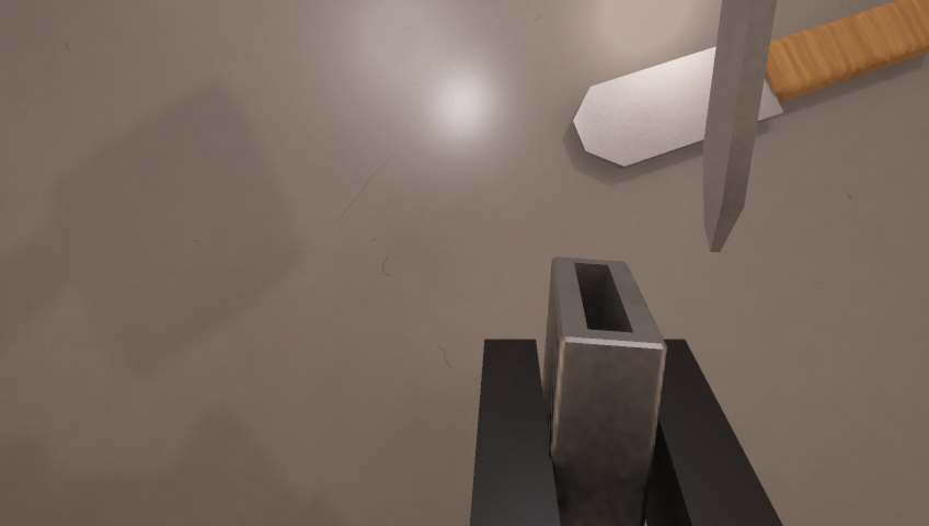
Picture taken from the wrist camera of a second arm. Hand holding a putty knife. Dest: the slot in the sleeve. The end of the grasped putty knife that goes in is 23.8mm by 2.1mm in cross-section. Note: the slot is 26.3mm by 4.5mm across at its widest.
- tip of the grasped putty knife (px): [711, 237]
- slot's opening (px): [599, 292]
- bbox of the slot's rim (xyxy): [574, 262, 633, 332]
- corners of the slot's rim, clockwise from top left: [574, 262], [607, 264], [633, 332], [587, 329]
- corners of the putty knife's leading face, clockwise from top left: [703, 224], [712, 224], [719, 252], [710, 251]
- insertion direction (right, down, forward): [-0.04, 0.96, 0.26]
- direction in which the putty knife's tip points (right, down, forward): [0.01, 0.91, 0.40]
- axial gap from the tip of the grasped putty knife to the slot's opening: 6.6 mm
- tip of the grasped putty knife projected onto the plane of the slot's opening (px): [704, 290]
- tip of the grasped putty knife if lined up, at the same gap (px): [604, 237]
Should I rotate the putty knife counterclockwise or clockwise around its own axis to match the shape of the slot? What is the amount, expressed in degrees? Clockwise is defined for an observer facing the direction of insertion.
counterclockwise, 7°
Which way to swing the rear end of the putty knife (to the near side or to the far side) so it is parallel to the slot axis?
far side
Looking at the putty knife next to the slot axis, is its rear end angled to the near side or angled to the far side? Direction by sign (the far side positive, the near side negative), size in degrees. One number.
-9
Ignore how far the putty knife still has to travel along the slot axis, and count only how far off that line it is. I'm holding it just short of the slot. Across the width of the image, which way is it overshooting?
To the right.
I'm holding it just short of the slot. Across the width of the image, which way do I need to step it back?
To the left.
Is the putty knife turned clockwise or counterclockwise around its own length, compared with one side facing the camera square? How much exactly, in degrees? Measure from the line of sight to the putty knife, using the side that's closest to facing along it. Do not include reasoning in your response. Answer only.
counterclockwise, 8°
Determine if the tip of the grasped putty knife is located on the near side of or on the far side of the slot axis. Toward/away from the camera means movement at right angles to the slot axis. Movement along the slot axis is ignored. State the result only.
far side
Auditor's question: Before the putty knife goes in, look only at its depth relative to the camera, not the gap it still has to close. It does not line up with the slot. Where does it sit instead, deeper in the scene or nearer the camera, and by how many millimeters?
Deeper in the scene, 6.0 mm
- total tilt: 9°
